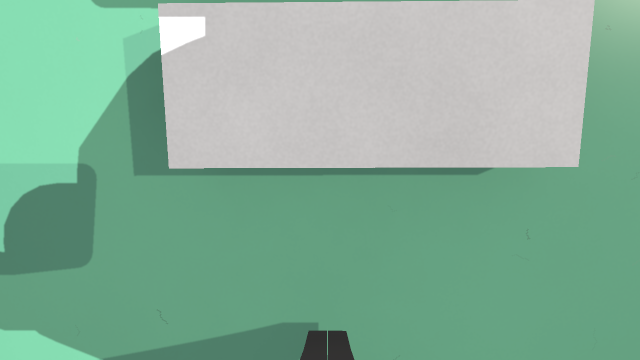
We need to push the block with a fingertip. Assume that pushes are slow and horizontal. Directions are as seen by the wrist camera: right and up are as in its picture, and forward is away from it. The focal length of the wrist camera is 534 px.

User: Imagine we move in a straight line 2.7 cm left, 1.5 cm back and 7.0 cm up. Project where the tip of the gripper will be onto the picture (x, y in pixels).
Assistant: [197, 26]

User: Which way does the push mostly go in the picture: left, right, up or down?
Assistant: up

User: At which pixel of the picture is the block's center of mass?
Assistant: [369, 85]

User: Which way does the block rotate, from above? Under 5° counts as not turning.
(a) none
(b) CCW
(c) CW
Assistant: c
